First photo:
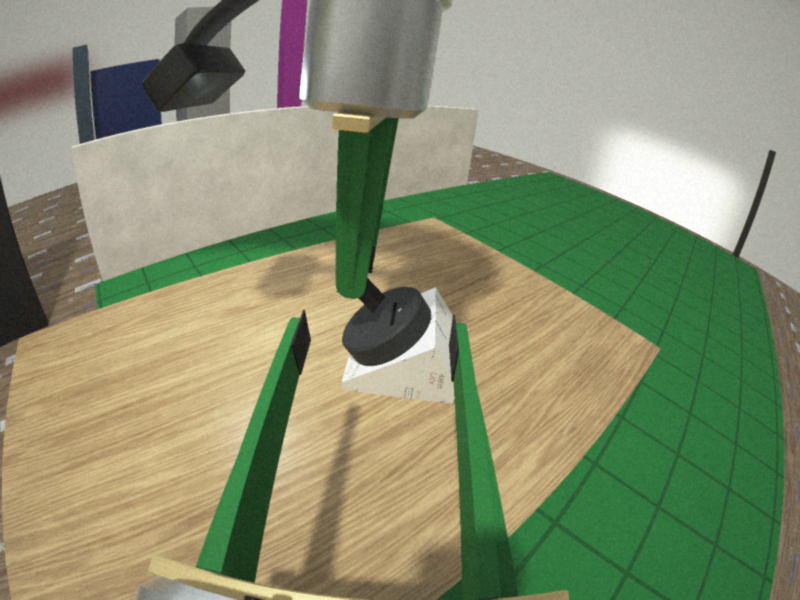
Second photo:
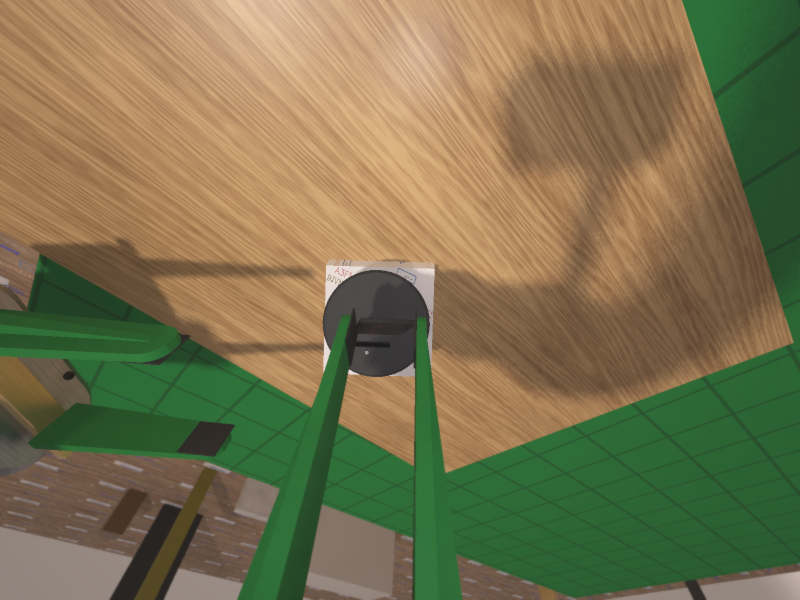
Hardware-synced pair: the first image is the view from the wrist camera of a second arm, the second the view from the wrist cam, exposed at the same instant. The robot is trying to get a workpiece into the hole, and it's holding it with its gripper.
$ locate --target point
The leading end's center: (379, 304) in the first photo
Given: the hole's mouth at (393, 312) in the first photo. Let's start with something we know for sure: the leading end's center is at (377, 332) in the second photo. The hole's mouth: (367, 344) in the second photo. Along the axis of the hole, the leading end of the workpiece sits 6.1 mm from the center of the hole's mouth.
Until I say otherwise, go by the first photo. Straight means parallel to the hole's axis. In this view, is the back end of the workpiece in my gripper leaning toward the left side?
Yes
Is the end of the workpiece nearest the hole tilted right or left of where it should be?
right
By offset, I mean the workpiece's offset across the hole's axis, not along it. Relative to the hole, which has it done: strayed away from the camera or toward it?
away
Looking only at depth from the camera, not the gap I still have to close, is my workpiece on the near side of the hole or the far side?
It's on the far side.
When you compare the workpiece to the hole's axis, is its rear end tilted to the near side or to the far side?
far side
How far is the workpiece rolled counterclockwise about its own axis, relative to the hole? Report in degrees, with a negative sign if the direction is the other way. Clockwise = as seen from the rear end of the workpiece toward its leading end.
0
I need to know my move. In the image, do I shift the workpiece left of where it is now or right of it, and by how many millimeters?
Right of it, 4 mm
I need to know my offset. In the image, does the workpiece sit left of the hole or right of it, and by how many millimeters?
Left of it, 4 mm
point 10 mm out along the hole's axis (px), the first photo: (384, 300)
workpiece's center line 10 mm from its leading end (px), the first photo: (368, 292)
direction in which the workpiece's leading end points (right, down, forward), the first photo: [0.68, 0.72, 0.11]
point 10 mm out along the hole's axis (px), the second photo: (364, 347)
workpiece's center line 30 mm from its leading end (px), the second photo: (388, 322)
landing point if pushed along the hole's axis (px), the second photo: (378, 331)
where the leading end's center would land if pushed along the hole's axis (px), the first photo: (384, 311)
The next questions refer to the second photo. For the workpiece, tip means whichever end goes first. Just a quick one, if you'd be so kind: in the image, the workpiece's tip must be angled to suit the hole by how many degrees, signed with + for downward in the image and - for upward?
-16°
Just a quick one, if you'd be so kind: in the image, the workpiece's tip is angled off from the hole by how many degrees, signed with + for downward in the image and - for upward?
+16°
